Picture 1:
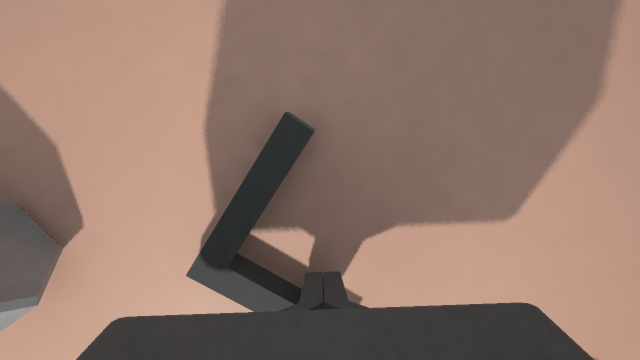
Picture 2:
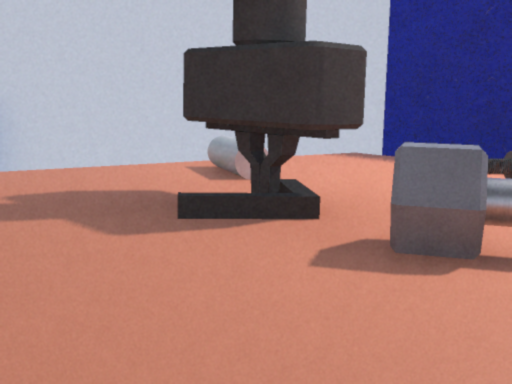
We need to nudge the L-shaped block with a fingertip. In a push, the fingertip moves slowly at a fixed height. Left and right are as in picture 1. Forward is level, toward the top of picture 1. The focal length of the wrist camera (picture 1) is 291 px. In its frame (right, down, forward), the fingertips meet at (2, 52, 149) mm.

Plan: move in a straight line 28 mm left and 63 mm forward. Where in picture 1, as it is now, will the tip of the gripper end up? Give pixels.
(262, 160)

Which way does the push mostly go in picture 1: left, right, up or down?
up

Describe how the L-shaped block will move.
It slides, and turns counterclockwise by about 15° (seen from above).

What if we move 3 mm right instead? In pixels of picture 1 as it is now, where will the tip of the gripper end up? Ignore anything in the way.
(328, 281)
